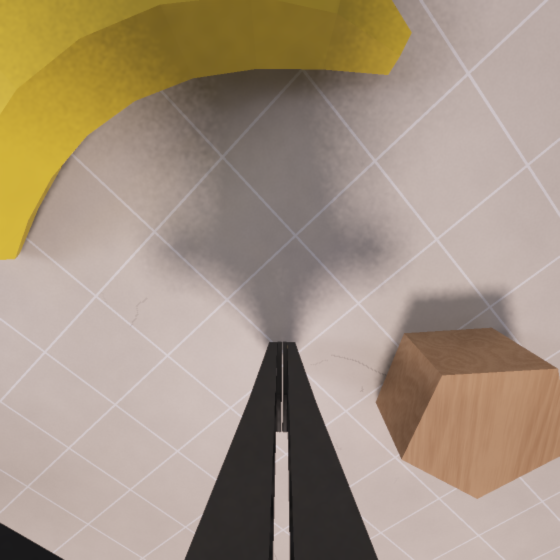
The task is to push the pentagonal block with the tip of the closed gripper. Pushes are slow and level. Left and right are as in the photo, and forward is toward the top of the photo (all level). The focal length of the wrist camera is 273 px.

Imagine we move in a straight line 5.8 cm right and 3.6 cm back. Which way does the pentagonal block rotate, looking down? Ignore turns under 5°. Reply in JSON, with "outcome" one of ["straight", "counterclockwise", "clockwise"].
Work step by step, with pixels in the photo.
The push goes from [282, 358] to [412, 430].
In the photo, it goes mostly right.
The center of mass is at [462, 404]. Projected to the push's height, it's at [452, 392].
The push's line passes below the center of mass.
Pushing right, below the center of mass, turns it counterclockwise.
Answer: {"outcome": "counterclockwise"}
